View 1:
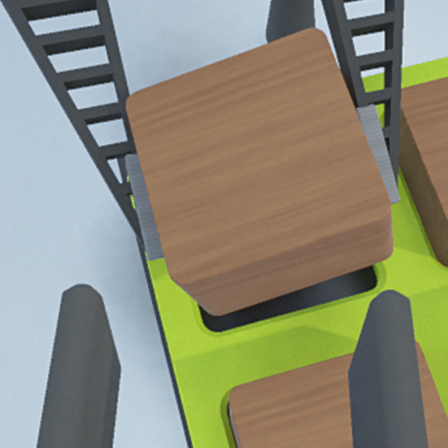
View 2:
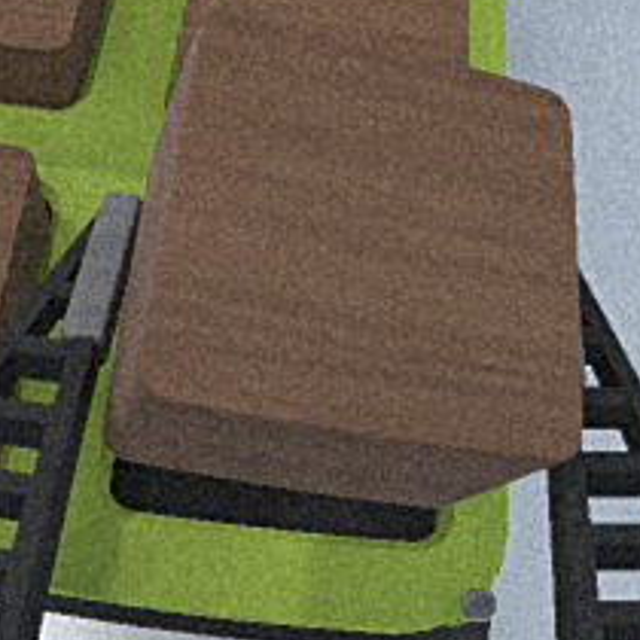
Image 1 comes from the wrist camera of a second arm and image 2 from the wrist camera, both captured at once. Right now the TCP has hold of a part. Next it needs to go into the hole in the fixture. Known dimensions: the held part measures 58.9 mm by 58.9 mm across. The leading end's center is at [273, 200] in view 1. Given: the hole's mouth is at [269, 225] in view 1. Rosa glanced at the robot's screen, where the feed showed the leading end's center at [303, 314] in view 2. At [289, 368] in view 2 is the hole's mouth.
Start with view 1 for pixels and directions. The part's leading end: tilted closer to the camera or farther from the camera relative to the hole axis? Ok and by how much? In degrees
4 degrees farther

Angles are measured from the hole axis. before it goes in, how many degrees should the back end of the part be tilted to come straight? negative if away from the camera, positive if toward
-4°

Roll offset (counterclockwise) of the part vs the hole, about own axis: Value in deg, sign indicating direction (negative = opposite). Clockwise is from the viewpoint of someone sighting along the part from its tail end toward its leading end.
0

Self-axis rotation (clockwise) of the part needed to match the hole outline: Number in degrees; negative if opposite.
0

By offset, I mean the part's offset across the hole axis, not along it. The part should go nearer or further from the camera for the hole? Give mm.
Further, 1 mm.
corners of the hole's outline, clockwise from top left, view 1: [161, 169], [327, 128], [385, 285], [205, 334]
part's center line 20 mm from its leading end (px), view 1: [262, 176]
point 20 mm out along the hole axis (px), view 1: [272, 202]
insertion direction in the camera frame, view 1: [0.00, 0.38, 0.92]
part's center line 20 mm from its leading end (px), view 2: [343, 270]
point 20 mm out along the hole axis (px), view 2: [299, 331]
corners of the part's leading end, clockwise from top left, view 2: [158, 121], [467, 198], [459, 511], [97, 455]
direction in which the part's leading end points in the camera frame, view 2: [-0.35, 0.48, 0.80]
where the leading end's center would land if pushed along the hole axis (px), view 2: [290, 362]
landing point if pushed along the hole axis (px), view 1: [270, 229]
